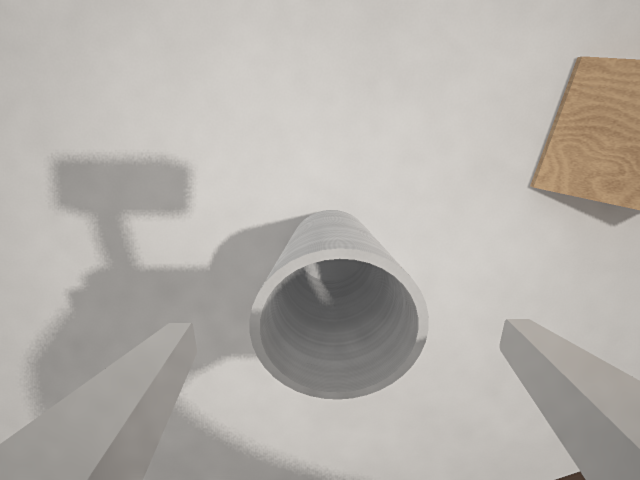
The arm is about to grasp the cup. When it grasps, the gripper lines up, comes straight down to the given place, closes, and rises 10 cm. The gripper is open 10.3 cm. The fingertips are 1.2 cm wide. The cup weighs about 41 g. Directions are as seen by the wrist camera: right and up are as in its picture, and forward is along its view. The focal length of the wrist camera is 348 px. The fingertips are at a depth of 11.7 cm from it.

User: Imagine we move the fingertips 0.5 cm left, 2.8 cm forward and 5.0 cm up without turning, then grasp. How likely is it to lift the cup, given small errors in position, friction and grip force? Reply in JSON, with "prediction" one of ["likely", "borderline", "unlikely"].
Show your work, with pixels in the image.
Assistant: Open fingertips: [208, 198] and [455, 196]
Their height above the table: 3.3 cm
Way in: clear.
The fingers overlap it by 4.1 cm from their tips.
They meet a corner or a slope.
That's too steep for friction to hold.
Answer: {"prediction": "unlikely"}

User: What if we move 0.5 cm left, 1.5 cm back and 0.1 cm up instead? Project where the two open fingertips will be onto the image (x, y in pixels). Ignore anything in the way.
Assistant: [161, 346] and [512, 342]

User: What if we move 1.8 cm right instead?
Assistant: [249, 336] and [556, 333]

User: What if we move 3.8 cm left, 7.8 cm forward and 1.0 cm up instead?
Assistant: [176, 279] and [361, 277]

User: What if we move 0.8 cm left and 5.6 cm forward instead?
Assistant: [220, 305] and [427, 303]
